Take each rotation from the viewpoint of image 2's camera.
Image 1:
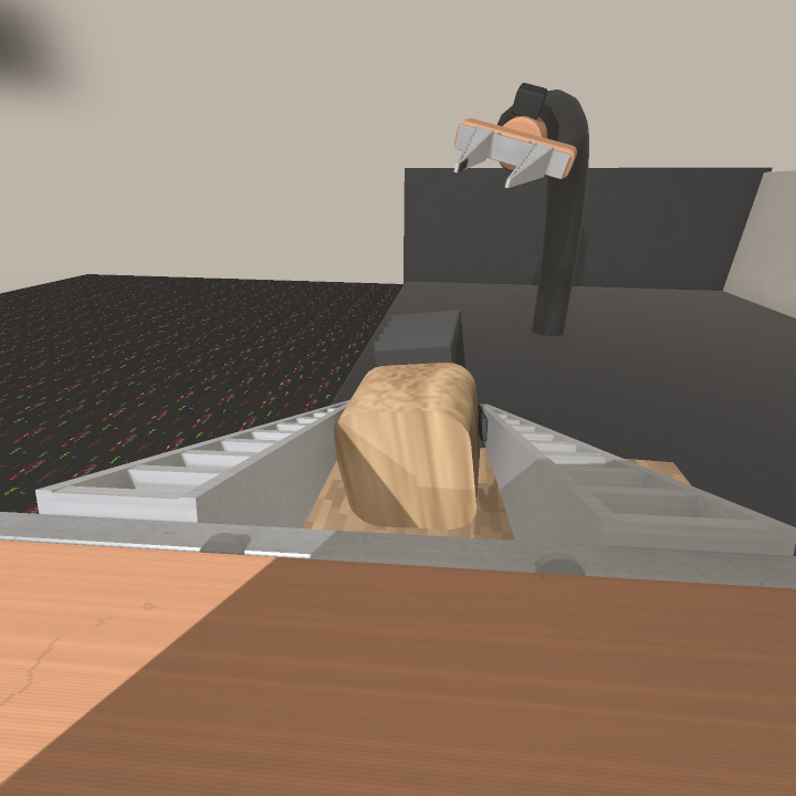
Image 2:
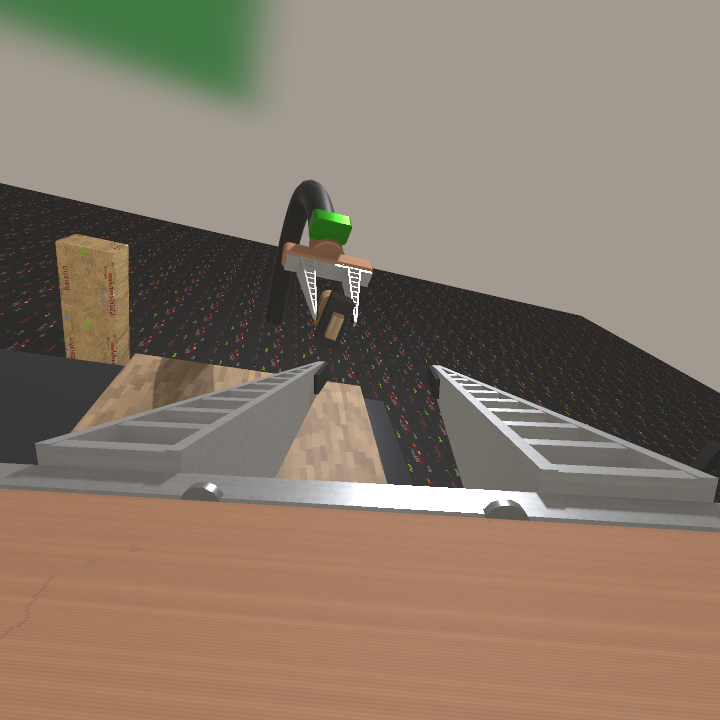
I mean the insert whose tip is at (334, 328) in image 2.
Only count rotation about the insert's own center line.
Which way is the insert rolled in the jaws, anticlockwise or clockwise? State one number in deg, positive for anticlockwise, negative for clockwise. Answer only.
-8
